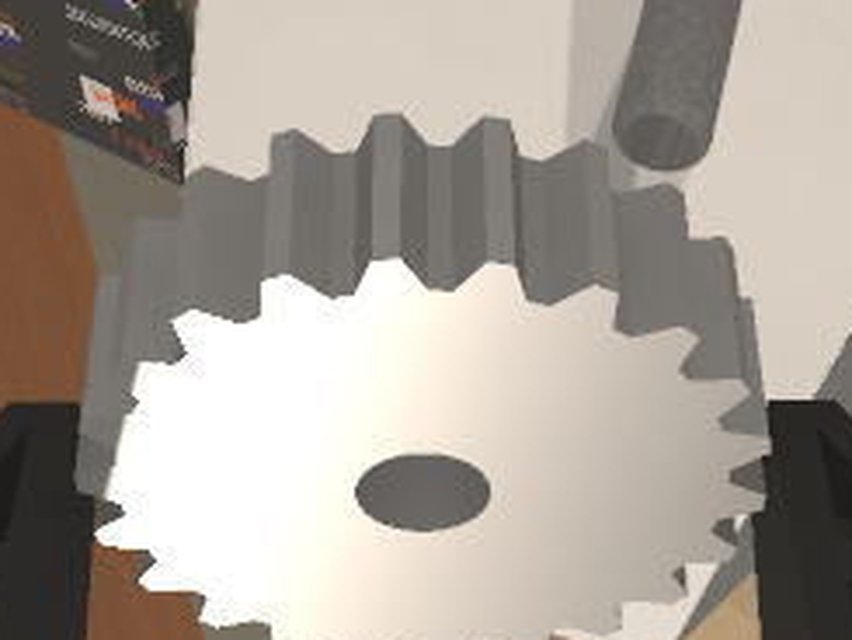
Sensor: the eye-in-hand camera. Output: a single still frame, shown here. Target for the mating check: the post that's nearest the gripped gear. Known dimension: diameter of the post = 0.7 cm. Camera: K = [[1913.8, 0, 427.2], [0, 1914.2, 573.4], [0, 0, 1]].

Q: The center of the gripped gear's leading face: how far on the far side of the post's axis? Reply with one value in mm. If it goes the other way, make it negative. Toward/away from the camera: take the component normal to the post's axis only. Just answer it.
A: 10
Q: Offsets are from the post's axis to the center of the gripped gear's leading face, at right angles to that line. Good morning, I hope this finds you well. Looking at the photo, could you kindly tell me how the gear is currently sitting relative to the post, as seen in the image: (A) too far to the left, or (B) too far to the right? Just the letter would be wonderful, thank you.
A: A
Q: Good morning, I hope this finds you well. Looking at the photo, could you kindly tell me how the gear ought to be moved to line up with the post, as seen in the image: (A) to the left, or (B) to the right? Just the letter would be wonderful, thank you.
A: B
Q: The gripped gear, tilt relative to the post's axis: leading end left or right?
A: Left
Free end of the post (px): (659, 143)
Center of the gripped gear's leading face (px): (422, 356)
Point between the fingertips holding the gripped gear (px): (422, 440)
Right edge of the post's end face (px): (695, 153)
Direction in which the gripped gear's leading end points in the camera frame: [0.00, -0.84, 0.54]
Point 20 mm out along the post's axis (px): (606, 365)
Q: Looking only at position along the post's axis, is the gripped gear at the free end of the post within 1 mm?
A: No
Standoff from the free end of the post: 16 mm
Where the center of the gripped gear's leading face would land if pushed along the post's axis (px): (472, 195)
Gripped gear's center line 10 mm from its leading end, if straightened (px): (387, 471)
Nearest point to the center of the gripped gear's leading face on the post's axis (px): (619, 311)
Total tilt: 13 deg
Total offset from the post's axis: 15 mm
